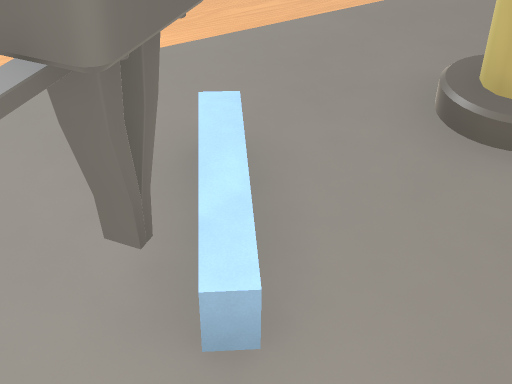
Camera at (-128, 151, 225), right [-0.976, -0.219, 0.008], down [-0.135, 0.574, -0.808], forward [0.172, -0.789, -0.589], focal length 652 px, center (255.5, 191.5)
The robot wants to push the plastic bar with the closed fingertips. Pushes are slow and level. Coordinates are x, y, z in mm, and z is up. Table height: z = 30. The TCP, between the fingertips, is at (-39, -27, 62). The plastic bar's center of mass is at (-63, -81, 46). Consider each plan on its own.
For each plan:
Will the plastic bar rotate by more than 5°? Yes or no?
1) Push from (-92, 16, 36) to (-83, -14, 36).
No
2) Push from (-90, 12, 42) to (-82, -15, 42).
No
